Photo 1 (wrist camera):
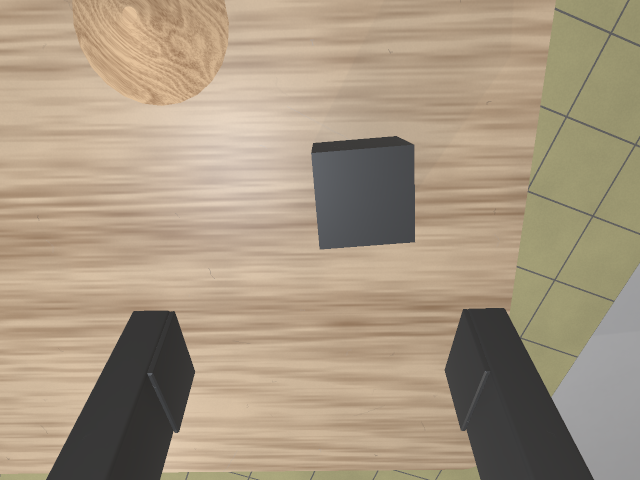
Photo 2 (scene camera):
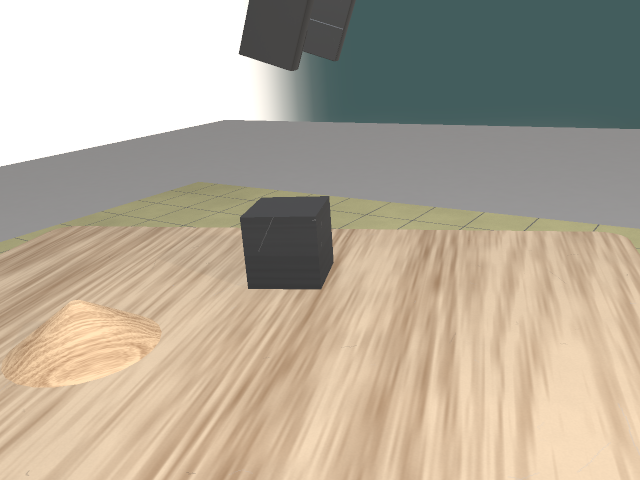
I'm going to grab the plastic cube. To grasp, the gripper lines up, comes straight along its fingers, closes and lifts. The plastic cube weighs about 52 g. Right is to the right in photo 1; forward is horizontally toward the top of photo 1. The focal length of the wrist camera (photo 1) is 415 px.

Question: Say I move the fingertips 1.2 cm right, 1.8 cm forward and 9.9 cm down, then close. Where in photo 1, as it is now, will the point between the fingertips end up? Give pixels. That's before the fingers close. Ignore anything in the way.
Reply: (346, 184)

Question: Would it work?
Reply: Yes.

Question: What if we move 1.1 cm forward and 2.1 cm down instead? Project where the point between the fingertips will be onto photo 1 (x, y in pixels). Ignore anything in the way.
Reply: (319, 264)

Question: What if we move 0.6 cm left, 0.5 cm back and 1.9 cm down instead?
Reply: (297, 318)
